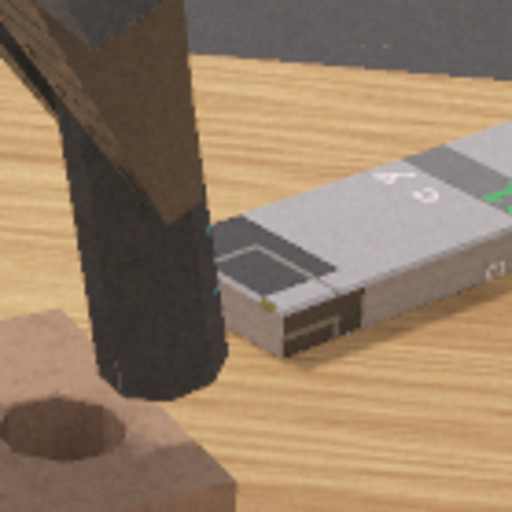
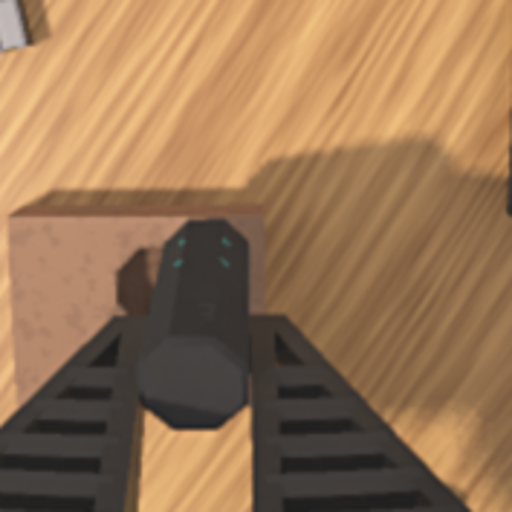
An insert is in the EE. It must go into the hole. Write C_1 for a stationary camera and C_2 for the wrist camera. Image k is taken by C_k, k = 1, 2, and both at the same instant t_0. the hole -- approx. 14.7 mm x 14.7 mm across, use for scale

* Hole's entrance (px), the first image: (61, 427)
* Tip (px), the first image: (164, 370)
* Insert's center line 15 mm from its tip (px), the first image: (148, 261)
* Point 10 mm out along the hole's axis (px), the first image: (64, 353)
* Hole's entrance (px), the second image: (157, 287)
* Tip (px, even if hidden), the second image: (207, 255)
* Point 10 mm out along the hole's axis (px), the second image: (152, 301)
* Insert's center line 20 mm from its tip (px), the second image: (202, 306)
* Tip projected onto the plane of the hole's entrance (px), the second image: (209, 243)
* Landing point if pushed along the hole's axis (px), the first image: (160, 451)

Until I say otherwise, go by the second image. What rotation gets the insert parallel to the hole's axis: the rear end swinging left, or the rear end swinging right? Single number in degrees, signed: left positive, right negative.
0

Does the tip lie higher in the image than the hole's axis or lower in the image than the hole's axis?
Higher

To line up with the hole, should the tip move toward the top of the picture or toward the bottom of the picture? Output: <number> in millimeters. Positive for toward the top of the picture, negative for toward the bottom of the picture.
-8.5

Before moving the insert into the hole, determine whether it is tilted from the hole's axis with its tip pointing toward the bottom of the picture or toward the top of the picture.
Up

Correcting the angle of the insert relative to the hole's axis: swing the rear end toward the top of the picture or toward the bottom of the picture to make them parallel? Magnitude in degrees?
11° up

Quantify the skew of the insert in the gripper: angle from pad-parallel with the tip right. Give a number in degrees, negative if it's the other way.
+1
